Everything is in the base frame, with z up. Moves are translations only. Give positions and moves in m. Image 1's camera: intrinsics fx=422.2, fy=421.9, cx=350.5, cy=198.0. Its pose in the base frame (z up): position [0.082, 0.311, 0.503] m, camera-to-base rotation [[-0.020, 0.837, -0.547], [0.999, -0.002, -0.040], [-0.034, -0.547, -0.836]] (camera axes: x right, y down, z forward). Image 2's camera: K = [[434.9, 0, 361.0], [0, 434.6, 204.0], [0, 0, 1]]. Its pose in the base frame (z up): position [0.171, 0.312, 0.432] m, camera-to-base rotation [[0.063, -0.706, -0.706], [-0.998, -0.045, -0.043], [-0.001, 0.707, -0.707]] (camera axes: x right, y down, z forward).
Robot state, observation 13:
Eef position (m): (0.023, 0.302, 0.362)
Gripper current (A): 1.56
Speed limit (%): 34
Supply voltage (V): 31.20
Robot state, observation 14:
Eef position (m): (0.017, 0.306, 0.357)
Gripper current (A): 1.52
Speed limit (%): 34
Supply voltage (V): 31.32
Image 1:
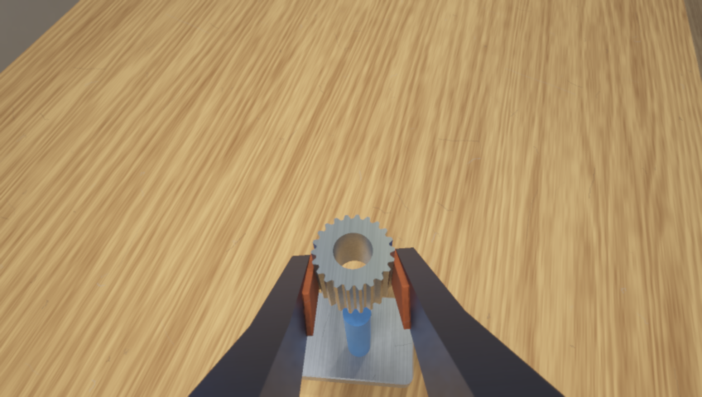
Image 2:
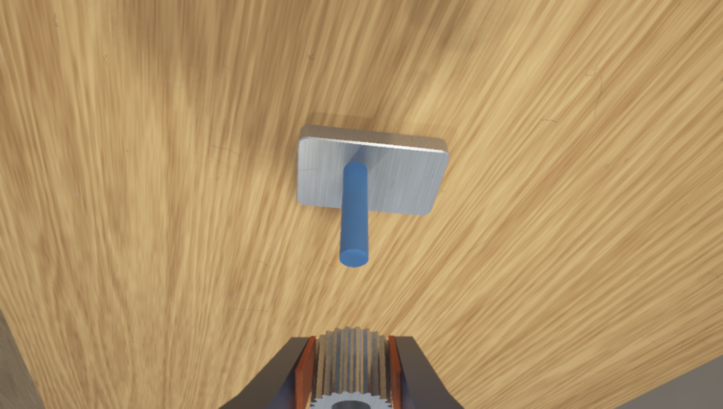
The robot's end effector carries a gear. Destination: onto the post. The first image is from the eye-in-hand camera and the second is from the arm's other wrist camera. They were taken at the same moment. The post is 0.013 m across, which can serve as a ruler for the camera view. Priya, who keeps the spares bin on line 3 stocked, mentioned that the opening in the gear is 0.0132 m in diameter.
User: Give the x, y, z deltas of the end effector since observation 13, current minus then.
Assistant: (-0.006, 0.004, -0.005)
